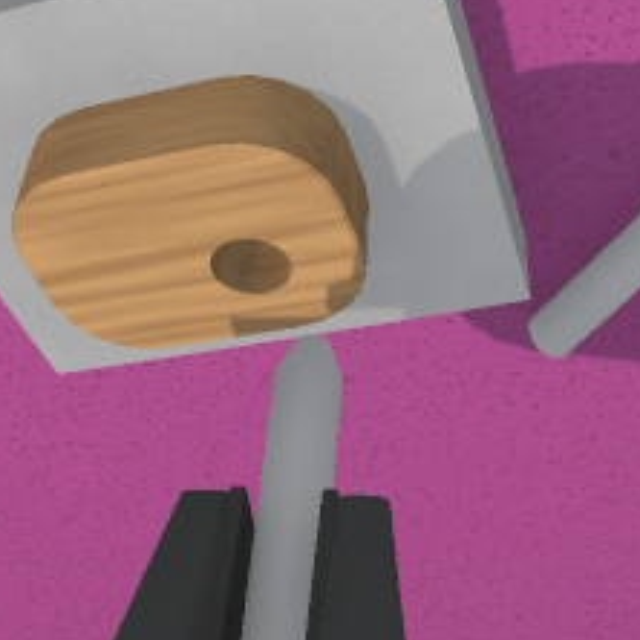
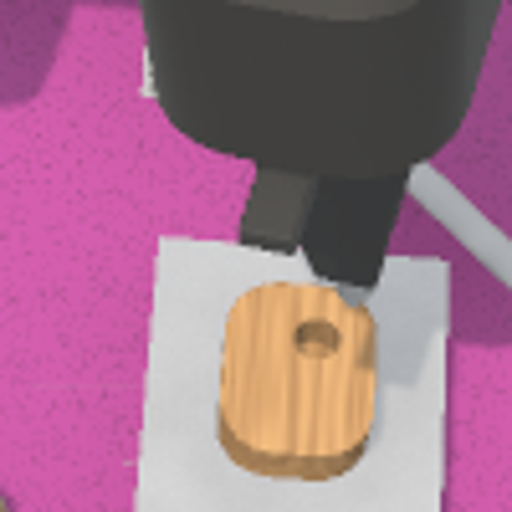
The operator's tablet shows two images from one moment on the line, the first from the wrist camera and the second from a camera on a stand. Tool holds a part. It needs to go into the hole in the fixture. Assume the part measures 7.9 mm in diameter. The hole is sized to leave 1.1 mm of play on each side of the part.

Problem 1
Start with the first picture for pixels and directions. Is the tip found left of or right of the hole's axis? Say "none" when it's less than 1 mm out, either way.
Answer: right
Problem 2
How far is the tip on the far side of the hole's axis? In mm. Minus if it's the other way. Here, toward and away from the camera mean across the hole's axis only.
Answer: 3.7
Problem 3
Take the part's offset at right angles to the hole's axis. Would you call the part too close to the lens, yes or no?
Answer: No
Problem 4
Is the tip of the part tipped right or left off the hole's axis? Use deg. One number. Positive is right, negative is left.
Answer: 3
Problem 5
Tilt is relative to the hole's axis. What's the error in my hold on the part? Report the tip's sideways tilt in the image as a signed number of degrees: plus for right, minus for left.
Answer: 3°
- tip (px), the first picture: (312,346)
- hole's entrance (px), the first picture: (251,267)
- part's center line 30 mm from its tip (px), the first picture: (287,572)
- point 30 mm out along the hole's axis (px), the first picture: (229,481)
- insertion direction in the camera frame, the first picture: [-0.04, -0.72, 0.69]
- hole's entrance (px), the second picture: (317,339)
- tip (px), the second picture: (352,297)
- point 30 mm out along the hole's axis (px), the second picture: (330,268)
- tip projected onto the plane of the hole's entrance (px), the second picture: (348,316)
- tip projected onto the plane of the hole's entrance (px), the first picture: (316,292)
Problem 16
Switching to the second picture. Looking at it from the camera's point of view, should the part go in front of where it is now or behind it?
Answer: front
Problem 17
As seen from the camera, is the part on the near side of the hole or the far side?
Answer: far
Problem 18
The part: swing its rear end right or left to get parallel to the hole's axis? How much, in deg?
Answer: 0 deg
